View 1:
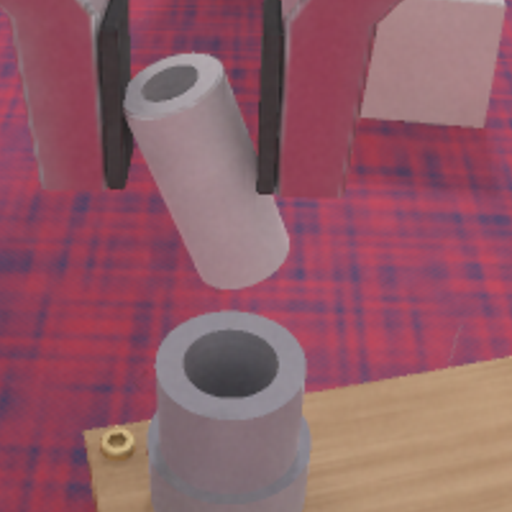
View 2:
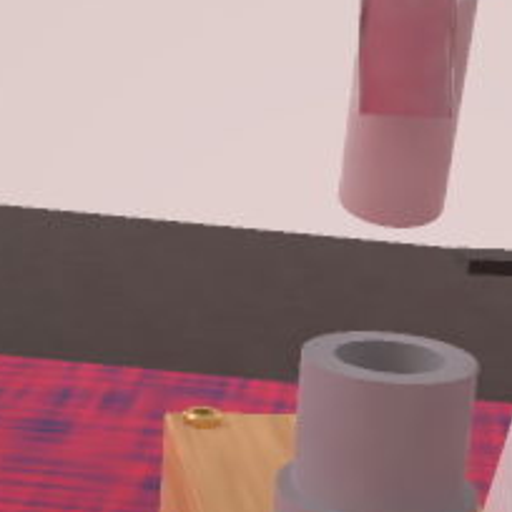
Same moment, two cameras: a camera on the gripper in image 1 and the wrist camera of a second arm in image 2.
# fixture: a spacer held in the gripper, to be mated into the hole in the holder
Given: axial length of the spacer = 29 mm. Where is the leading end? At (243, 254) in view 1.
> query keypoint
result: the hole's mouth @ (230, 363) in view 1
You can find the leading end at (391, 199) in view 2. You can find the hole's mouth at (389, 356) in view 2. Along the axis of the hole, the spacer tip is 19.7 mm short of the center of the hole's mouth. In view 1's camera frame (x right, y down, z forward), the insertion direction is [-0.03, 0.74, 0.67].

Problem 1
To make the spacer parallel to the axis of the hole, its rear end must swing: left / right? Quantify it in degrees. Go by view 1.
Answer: right, 19°
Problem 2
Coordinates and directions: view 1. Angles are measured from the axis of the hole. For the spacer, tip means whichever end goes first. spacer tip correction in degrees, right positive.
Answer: -19
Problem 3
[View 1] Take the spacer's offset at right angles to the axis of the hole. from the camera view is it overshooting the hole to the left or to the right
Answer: to the right
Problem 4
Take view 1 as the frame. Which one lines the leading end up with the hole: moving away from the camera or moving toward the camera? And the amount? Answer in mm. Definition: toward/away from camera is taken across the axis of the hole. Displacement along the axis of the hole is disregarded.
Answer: toward, 1.7 mm
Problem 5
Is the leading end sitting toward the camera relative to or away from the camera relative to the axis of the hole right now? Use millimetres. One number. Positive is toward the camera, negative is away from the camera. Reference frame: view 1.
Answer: -1.7
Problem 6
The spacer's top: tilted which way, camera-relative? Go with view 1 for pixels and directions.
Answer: Toward the camera.
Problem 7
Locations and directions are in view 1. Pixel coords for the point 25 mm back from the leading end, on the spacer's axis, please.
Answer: (181, 109)
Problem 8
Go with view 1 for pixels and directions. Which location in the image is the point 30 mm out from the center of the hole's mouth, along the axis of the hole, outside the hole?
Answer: (234, 201)
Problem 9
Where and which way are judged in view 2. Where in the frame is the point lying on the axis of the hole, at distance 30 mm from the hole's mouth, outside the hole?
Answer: (413, 118)
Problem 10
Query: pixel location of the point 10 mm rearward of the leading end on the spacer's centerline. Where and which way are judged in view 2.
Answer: (401, 127)
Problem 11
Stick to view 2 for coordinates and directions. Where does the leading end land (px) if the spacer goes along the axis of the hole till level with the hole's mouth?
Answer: (376, 352)
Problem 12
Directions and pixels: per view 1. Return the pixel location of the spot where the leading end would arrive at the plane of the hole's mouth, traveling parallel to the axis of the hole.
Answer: (239, 354)
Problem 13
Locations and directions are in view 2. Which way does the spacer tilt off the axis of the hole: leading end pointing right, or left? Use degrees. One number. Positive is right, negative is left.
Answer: -2
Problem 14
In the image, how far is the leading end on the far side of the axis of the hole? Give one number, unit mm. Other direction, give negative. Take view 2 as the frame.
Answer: 1.3
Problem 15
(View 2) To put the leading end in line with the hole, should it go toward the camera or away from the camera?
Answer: toward
